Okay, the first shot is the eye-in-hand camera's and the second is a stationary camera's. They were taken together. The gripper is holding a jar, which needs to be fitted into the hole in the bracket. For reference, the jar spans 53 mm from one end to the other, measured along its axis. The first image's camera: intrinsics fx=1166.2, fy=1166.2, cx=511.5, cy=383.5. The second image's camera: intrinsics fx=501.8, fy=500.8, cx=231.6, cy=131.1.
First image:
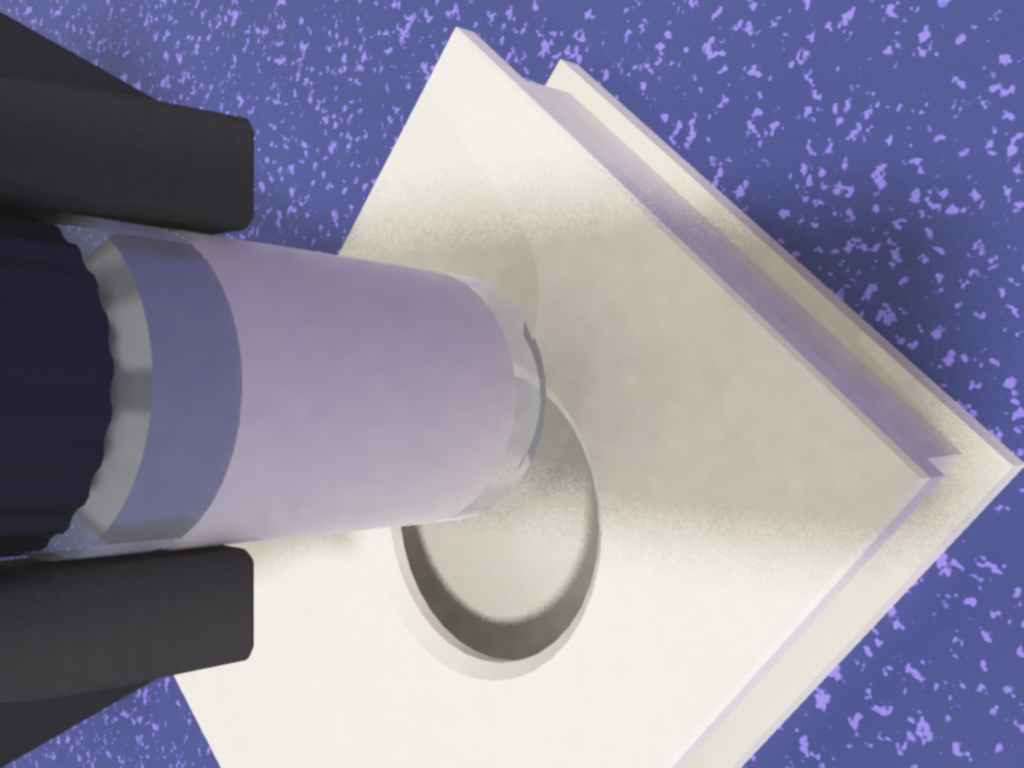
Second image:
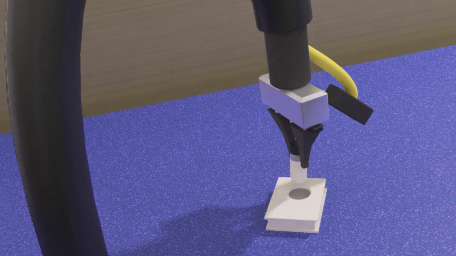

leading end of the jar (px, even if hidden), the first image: [461, 397]
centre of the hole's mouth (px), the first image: [474, 516]
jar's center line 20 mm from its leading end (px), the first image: [284, 392]
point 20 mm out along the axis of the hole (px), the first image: [303, 536]
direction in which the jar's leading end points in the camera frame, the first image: [0.60, 0.03, 0.80]
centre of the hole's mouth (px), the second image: [299, 192]
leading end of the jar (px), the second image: [298, 180]
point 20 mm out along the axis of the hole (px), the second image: [297, 179]
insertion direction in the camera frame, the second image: [0.15, 0.88, 0.45]
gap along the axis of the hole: 9 mm
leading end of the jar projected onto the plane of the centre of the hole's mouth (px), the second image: [299, 186]
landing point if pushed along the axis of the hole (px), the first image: [529, 397]

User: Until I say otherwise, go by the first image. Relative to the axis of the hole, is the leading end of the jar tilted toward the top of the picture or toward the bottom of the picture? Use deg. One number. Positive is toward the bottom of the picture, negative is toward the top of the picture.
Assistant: +1

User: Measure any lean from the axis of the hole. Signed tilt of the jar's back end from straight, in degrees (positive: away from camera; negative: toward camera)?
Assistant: -6°

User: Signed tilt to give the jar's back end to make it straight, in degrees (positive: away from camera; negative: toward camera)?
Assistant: +6°

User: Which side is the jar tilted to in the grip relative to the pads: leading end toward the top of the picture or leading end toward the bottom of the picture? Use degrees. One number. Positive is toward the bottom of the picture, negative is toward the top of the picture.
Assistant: +2

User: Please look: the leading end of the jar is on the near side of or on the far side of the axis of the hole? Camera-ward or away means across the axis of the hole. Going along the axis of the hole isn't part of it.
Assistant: near side

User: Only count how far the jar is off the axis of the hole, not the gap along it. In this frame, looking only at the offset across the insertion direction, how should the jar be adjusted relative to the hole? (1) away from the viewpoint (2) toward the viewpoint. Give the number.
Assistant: 1
